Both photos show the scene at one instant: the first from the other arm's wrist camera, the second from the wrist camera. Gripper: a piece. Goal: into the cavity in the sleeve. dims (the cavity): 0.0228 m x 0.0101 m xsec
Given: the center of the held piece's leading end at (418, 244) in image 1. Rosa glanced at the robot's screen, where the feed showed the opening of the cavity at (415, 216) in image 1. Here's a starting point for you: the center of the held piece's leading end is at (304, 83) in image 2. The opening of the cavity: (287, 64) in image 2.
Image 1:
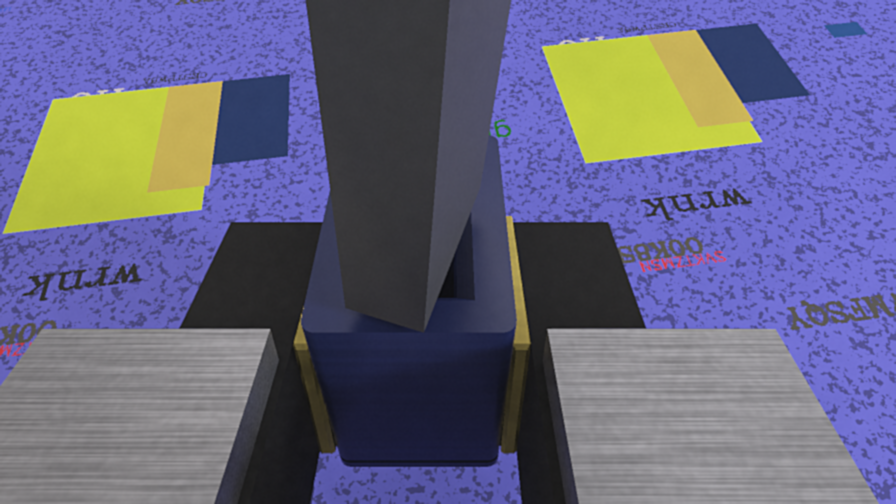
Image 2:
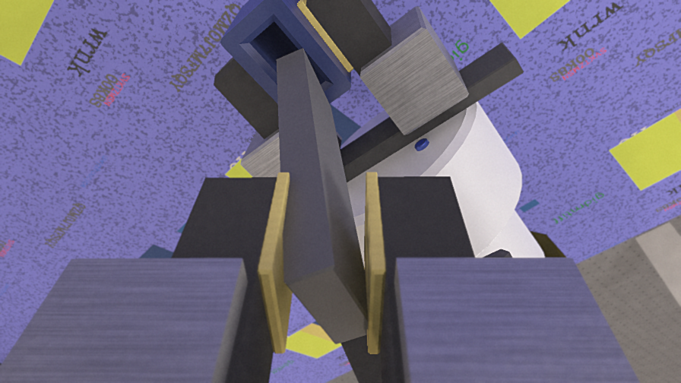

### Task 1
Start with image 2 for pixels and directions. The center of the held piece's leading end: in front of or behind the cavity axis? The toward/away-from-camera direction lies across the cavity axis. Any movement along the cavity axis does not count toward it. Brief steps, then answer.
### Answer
Image 2: tip at (304, 83), cavity at (287, 64)
Image 1: tip at (418, 244), cavity at (415, 216)
Let g be the gap along the axis, d the offset away from image 2's camera, and s the offset to the right in image 2
s ≈ 6.1 mm
In image 2 it looks 3.8 mm out along the axis: 0.4 g + 0.92 d - 0.05 s = 3.8
In image 1 it looks -3.1 mm out along the axis: 0.74 g - 0.36 d - 0.57 s = -3.1
Solving: g = 2.2 mm, d = 3.5 mm
So: behind

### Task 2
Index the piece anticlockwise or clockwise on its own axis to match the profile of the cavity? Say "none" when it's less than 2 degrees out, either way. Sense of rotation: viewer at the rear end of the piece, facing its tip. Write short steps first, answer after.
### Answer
Across its tip, its midline runs from (293, 88) to (316, 79)
Matched to the cavity, that would run from (295, 91) to (314, 76)
So it's rolled about 17° clockwise
So: anticlockwise

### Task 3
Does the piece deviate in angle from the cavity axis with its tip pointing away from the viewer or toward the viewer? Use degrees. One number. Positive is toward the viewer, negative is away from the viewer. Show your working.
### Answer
Tip at (304, 83)
50 mm back along its center line: (319, 194)
If it were straight, that would be at (287, 185)
The difference has a component of 3.2 px away from the viewer
At about 3.7 px/mm, that's 3.2 / 3.7 = 0.9 mm
Its rear end leans asin(0.9 / 50) = 1° that way, so its tip points toward the viewer
So: 1

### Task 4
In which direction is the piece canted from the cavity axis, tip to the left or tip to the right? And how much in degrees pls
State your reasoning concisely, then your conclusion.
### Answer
Tip at (304, 83)
50 mm back along its center line: (319, 194)
If it were straight, that would be at (287, 185)
The difference has a component of 33.9 px to the right
At about 4.7 px/mm, that's 33.9 / 4.7 = 7.2 mm
Its rear end leans asin(7.2 / 50) = 8° that way, so its tip points to the left
So: 8 degrees left

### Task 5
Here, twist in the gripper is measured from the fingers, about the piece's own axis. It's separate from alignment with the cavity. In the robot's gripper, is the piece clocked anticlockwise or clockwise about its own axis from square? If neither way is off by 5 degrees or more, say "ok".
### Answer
anticlockwise
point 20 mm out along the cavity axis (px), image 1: (406, 64)
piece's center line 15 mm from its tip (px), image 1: (423, 143)
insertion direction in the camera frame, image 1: [0.00, 0.70, 0.71]
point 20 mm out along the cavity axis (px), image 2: (279, 95)
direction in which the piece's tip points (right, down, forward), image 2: [-0.12, -0.66, 0.74]
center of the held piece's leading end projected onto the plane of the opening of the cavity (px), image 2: (305, 80)
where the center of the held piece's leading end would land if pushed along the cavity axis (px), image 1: (419, 257)

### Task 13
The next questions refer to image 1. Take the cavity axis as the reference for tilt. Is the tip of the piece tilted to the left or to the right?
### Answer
The tip is tilted to the left.

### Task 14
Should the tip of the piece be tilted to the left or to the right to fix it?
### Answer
The tip should be tilted to the right.

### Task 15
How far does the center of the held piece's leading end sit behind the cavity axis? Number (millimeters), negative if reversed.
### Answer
-7.1

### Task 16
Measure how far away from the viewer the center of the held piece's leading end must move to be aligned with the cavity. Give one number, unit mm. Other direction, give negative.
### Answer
7.1
